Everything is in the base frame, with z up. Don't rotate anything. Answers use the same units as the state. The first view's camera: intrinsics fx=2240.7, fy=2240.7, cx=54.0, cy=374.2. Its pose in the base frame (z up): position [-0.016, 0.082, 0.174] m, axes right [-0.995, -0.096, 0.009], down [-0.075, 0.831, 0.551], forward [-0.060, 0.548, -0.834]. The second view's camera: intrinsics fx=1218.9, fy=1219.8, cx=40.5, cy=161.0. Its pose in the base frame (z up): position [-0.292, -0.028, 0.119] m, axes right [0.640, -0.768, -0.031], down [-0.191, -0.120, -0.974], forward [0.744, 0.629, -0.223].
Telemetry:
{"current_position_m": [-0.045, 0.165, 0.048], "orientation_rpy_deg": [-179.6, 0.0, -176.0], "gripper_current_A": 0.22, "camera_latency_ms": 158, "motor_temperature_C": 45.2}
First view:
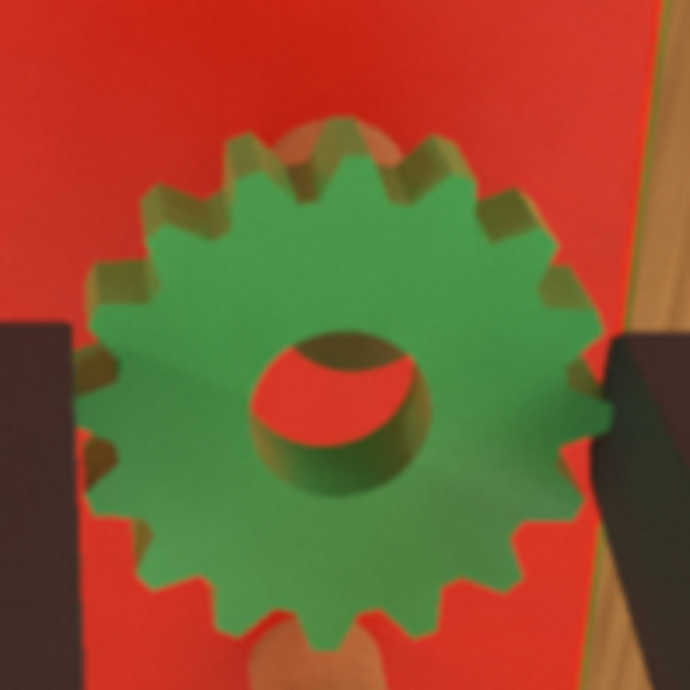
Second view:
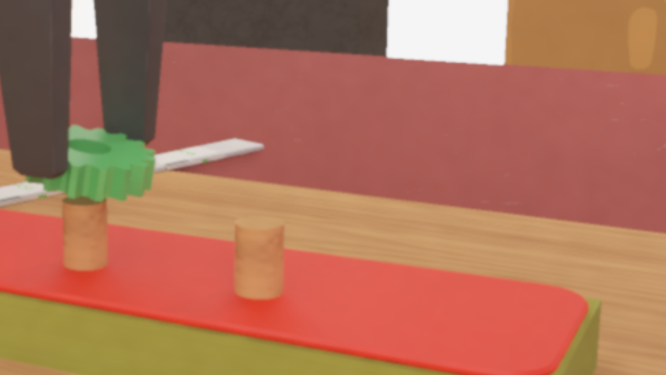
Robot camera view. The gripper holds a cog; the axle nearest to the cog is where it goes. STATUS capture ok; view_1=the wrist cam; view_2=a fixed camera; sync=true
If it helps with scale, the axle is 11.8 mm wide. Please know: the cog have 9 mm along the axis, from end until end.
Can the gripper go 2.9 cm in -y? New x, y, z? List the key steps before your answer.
Now at [-0.045, 0.165, 0.048]
Move by [0.000, -0.029, 0.000]
x: -0.045 + 0.000 = -0.045
y: 0.165 - 0.029 = 0.136
z: 0.048 + 0.000 = 0.048
Answer: [-0.045, 0.136, 0.048]
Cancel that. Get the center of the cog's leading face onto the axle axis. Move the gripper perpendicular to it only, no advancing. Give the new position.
[-0.048, 0.163, 0.048]
